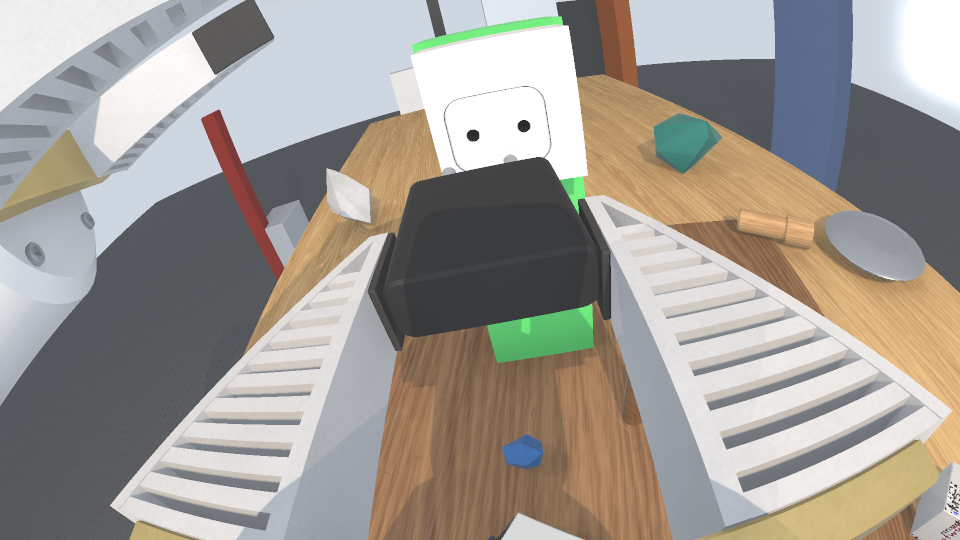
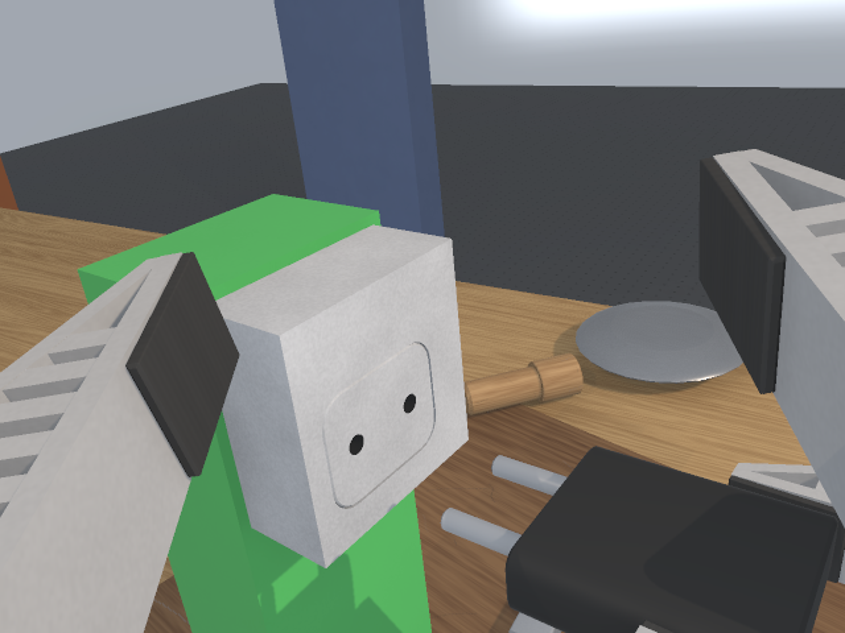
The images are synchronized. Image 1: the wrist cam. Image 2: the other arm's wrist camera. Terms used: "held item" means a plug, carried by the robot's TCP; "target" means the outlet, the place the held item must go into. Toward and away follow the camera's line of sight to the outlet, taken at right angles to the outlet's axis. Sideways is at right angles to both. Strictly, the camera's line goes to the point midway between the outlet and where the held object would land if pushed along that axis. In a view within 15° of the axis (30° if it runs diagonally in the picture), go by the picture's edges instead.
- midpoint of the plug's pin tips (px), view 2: [471, 490]
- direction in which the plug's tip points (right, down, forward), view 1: [-0.04, -0.57, 0.82]
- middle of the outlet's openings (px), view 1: [498, 130]
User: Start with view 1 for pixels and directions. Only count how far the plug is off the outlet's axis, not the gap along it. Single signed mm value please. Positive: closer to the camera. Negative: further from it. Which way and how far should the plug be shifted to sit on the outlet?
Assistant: 2.8
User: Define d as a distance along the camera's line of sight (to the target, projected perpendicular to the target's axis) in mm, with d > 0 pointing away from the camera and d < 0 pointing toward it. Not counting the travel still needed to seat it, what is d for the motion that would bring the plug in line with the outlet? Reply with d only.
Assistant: -2.8
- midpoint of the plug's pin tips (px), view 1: [479, 166]
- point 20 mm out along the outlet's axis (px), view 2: [454, 449]
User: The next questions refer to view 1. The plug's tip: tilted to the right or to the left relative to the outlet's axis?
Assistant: left
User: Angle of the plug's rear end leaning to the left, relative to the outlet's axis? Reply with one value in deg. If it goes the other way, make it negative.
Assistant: -2
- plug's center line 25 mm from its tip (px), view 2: [586, 532]
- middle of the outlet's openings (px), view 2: [384, 423]
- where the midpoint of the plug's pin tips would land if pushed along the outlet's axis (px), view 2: [363, 446]
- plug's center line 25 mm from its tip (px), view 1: [483, 201]
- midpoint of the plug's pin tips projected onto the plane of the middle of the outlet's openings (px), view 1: [479, 139]
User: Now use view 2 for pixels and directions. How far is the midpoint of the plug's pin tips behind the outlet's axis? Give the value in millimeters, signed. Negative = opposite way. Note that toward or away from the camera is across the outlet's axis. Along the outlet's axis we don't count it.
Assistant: -4.1
